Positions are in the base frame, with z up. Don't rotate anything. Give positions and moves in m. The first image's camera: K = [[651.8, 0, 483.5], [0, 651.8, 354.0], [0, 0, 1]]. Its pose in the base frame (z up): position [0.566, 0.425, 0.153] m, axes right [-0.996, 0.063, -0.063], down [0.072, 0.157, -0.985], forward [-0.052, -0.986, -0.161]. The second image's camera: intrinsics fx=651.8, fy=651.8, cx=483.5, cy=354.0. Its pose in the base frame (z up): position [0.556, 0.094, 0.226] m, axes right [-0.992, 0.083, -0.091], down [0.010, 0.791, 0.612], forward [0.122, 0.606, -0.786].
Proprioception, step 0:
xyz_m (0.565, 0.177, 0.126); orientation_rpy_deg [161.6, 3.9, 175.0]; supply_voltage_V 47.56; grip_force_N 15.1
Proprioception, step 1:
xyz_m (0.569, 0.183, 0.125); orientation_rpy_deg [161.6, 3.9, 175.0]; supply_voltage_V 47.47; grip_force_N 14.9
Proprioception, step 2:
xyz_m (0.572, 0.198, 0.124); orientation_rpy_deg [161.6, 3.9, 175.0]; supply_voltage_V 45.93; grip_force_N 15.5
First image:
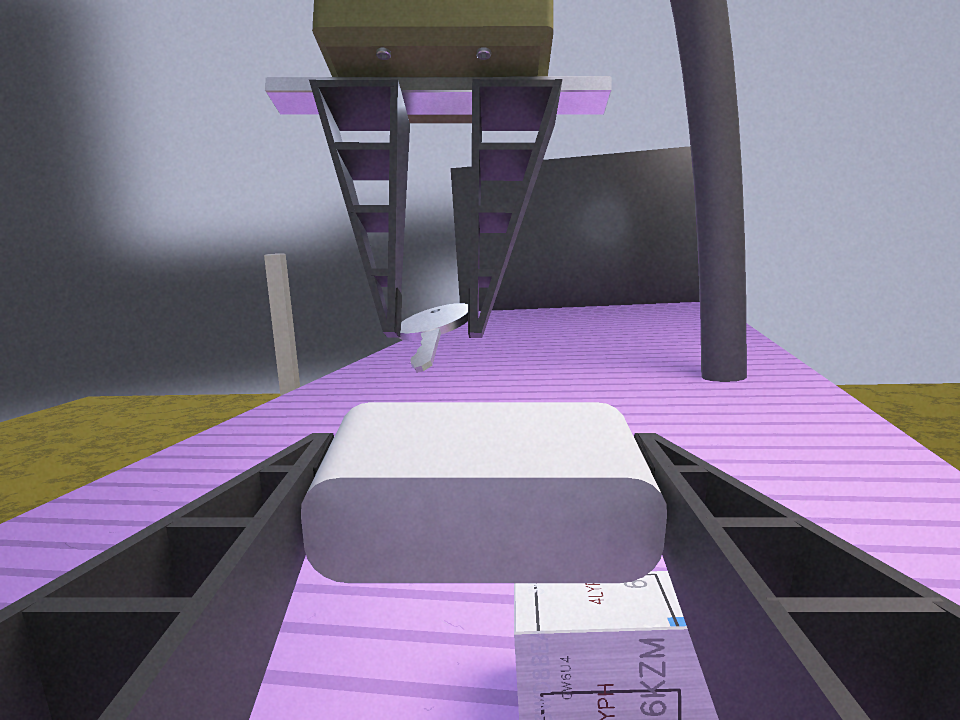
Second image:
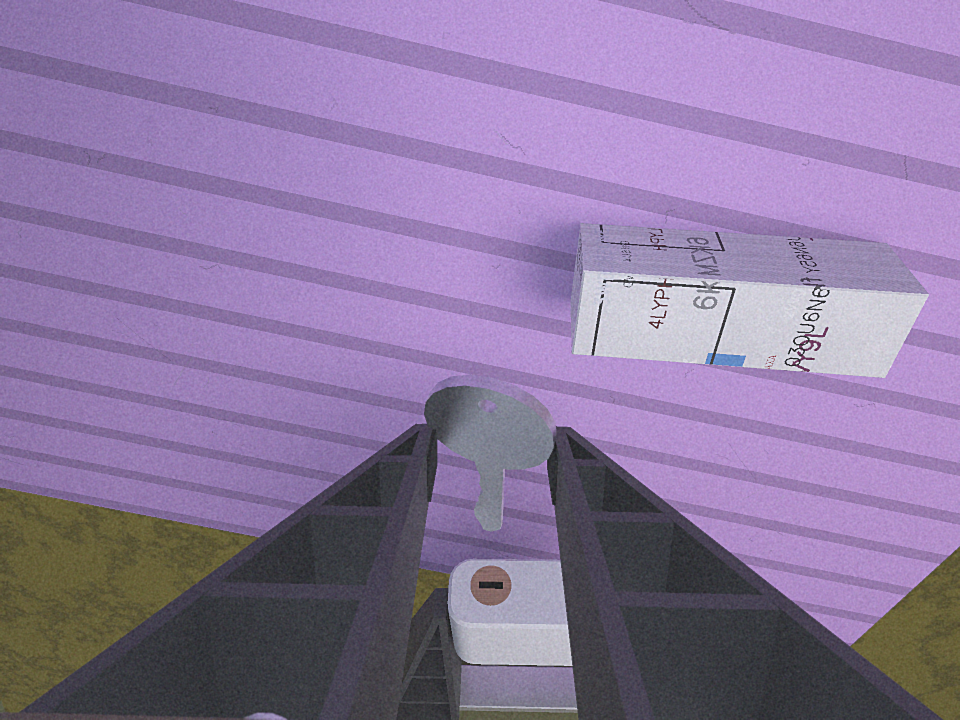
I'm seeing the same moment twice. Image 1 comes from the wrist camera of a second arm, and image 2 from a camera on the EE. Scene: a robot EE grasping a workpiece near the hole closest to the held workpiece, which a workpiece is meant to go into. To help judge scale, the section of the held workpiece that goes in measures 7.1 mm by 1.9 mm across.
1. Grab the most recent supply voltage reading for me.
45.93 V
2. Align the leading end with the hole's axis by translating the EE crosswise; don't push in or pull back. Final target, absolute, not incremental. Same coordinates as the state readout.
(0.572, 0.197, 0.120)
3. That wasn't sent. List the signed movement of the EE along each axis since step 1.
(0.003, 0.015, -0.001)
